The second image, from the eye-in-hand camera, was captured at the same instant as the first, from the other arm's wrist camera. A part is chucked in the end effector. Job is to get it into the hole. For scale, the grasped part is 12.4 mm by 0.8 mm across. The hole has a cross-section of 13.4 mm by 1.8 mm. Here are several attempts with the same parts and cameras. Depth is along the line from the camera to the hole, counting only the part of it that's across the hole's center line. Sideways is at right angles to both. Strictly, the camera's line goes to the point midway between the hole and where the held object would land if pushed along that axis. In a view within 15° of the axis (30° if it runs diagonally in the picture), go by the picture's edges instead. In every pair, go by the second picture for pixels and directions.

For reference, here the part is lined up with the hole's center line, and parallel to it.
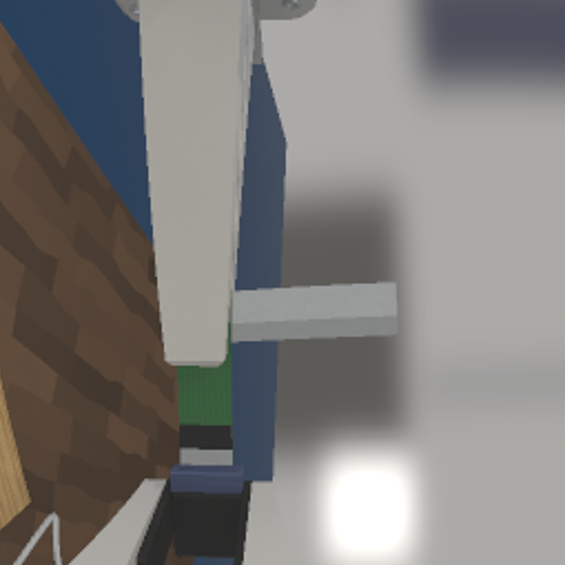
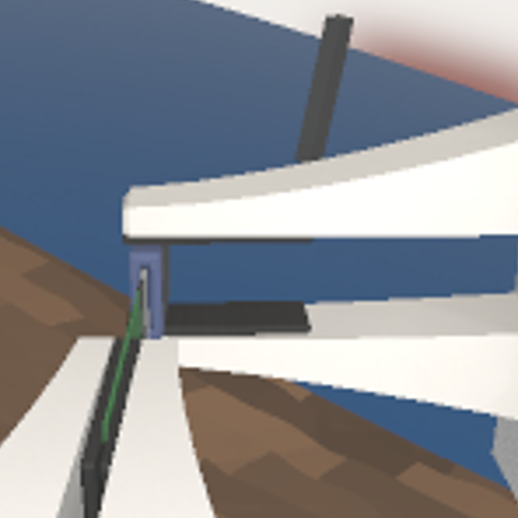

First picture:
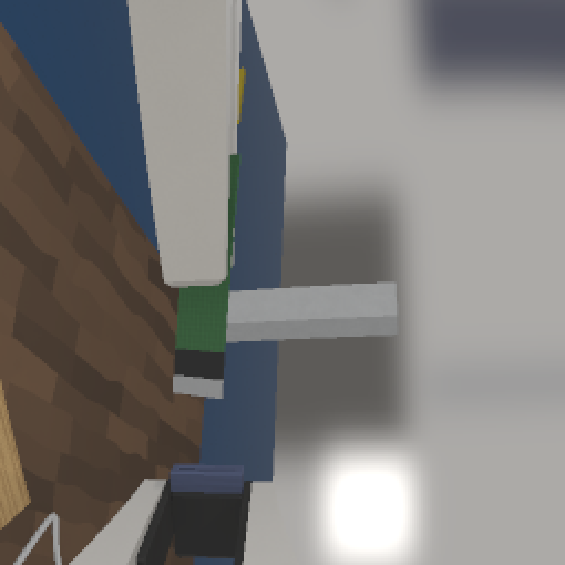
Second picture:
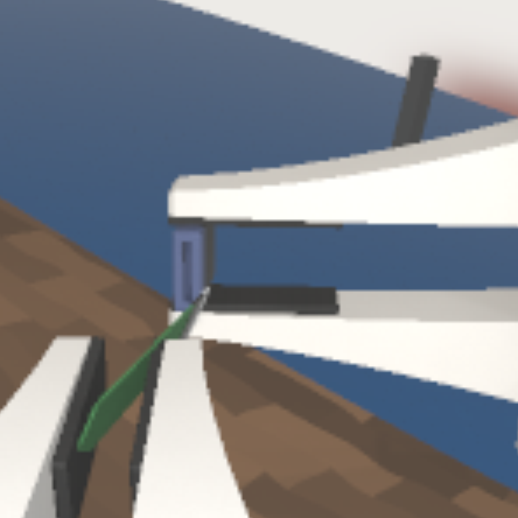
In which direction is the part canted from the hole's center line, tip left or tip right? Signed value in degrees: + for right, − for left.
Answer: +8.9
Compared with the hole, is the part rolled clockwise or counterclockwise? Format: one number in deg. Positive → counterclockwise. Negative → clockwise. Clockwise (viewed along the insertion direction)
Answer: -22.9
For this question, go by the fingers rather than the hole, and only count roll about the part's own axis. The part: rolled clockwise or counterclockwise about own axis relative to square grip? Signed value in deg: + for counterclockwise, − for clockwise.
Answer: -23.7
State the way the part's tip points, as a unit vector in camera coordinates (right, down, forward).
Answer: [0.26, -0.16, 0.95]
